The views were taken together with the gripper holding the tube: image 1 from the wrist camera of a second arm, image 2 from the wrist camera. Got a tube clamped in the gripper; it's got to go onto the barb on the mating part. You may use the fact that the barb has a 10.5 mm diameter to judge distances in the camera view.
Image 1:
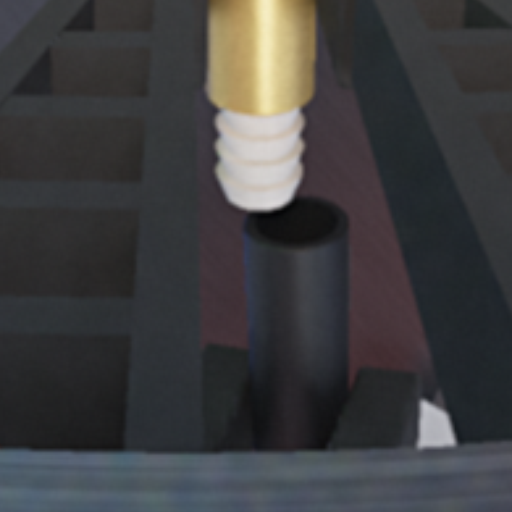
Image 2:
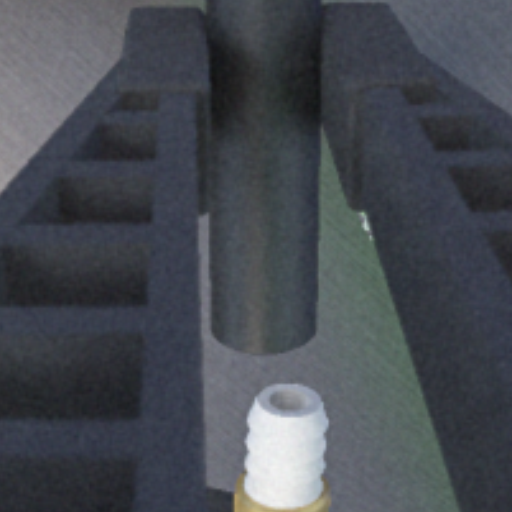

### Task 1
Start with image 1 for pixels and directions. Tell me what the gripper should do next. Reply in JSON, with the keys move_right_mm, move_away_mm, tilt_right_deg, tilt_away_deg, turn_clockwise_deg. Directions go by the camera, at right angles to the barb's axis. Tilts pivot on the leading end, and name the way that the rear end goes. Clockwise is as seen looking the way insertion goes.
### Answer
{"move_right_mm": -4.7, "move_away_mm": -4.7, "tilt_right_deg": -3, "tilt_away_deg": 0, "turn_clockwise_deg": 0}
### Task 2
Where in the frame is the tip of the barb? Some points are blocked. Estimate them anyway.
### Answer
[259, 191]
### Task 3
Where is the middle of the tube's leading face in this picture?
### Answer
[296, 221]
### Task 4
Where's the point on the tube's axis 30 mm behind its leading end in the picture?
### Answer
[300, 396]
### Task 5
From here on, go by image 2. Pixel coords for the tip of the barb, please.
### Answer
[289, 400]
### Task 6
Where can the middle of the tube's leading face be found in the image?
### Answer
[263, 329]
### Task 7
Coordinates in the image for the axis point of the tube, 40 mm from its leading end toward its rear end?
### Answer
[263, 29]
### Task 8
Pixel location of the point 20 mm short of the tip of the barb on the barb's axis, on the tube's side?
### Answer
[298, 261]
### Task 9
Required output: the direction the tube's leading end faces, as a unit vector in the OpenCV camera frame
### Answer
[0.02, 0.97, 0.24]
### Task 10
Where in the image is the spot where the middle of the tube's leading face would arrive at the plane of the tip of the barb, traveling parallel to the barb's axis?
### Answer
[261, 376]
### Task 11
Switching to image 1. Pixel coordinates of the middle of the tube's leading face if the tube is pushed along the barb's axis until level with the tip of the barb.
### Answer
[297, 173]
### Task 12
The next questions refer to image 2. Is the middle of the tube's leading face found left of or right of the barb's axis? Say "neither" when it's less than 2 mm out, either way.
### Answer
Left
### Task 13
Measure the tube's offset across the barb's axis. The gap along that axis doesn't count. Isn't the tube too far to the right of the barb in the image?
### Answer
No
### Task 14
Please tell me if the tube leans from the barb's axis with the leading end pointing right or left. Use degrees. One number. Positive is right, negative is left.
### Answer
3
